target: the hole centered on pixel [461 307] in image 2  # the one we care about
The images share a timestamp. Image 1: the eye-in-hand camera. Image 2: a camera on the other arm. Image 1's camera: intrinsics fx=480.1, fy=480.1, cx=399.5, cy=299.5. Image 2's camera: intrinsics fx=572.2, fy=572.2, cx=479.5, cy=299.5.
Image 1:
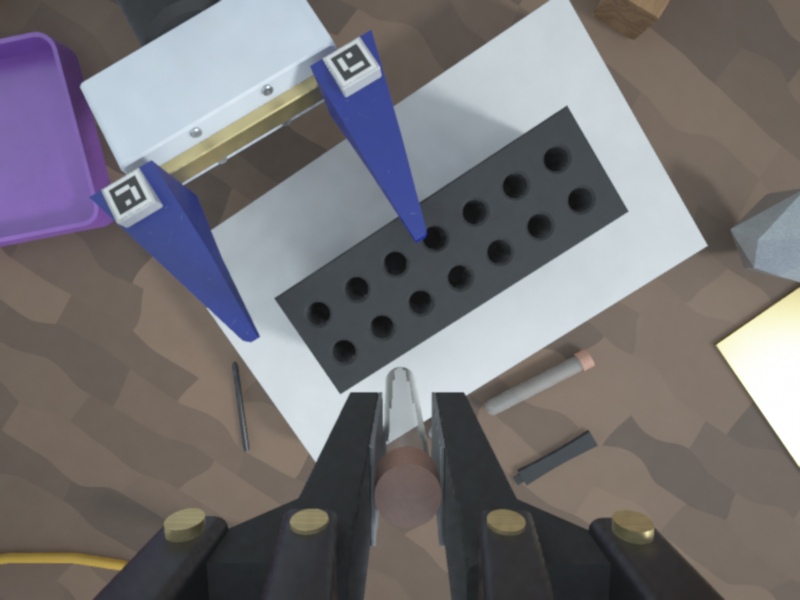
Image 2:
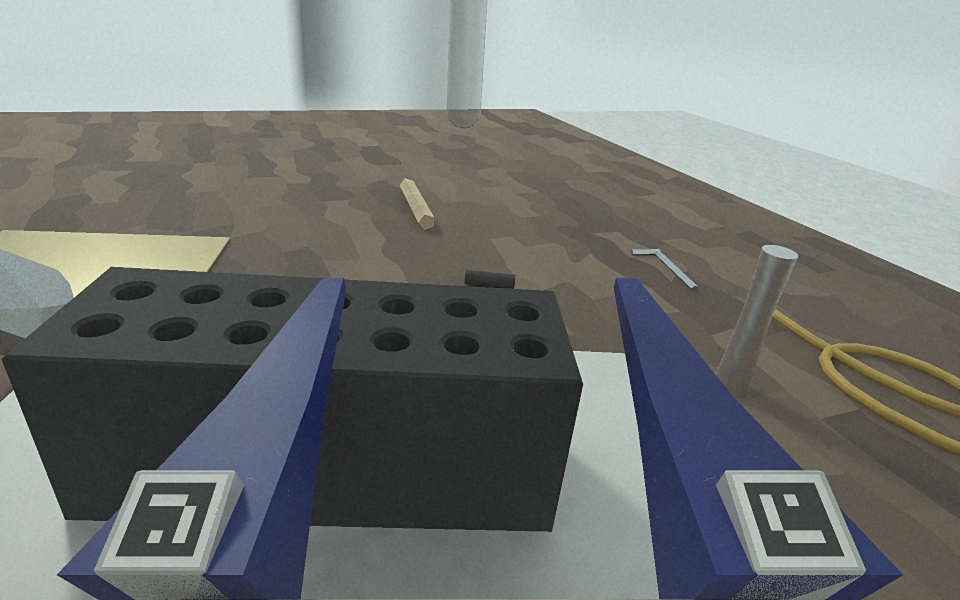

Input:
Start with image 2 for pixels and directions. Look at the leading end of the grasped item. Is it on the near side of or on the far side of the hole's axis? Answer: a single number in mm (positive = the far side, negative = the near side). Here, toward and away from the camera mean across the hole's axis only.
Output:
10
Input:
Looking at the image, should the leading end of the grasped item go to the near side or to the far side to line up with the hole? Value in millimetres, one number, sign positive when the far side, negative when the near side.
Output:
-10
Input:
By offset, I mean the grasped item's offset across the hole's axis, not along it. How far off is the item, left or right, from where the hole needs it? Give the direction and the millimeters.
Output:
4 mm left
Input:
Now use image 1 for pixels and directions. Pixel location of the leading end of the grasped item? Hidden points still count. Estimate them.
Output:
(400, 378)
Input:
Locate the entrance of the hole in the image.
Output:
(381, 327)
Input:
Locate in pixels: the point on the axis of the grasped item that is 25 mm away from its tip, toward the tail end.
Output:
(402, 402)
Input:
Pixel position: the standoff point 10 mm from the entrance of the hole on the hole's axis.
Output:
(381, 331)
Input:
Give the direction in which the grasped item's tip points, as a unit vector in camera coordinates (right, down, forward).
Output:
[-0.02, -0.12, 0.99]
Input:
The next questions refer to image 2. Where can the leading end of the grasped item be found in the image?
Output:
(462, 127)
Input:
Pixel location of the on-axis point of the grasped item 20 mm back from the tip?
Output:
(466, 54)
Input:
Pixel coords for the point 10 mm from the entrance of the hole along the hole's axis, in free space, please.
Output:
(463, 280)
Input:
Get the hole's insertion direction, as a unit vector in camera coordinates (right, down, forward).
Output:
[-0.08, 0.87, 0.49]
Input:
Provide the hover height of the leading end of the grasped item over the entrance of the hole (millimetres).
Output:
55
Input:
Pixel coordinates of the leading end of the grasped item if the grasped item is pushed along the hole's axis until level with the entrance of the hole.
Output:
(451, 291)
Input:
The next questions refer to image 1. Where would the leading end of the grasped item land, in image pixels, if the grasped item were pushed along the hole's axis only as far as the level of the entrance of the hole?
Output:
(400, 342)
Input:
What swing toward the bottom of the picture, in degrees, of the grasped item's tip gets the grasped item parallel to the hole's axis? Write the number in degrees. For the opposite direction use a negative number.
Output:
-1
